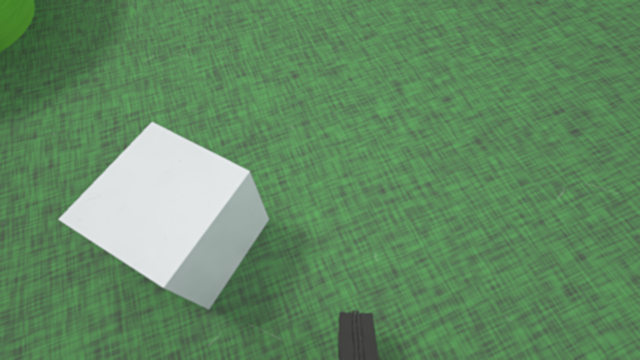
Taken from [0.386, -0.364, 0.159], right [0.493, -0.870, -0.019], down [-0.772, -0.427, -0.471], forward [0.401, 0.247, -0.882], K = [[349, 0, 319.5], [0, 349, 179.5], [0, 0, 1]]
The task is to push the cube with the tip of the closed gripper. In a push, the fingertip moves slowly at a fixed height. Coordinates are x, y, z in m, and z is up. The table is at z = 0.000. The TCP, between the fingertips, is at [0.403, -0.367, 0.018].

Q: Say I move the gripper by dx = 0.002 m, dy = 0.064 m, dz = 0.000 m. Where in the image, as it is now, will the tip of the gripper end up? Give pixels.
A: [222, 239]

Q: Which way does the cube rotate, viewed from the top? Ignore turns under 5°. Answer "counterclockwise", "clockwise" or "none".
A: none

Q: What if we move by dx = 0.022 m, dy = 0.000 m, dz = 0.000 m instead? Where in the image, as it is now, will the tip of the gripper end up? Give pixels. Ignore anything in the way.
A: [380, 272]
